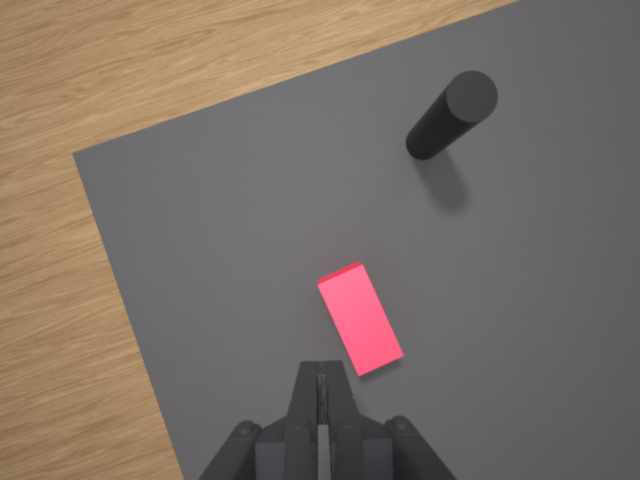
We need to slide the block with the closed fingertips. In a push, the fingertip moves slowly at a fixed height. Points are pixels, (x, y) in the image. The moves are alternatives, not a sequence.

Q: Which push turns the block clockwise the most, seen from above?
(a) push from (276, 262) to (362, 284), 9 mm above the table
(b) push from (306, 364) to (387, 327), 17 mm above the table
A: (a)

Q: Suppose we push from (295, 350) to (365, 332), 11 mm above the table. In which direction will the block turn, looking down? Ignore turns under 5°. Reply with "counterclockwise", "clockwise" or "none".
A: counterclockwise

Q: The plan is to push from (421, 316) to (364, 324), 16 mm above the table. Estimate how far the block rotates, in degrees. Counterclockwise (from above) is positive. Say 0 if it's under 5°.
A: -23

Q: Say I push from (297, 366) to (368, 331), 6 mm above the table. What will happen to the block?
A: It slides, and turns counterclockwise by about 45° (seen from above).

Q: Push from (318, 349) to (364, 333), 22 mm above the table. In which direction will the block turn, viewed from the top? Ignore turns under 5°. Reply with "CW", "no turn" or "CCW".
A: CCW
